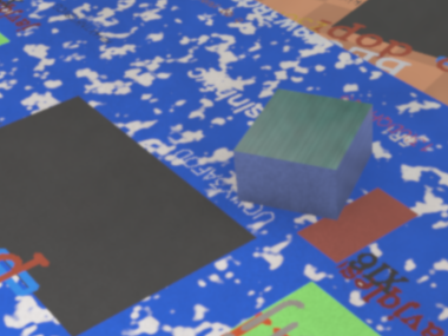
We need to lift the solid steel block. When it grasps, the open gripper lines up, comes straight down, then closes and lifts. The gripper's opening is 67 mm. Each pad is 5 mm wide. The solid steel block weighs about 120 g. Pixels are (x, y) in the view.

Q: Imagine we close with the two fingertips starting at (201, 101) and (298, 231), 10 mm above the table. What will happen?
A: A finger catches its edge, and pushes it aside.
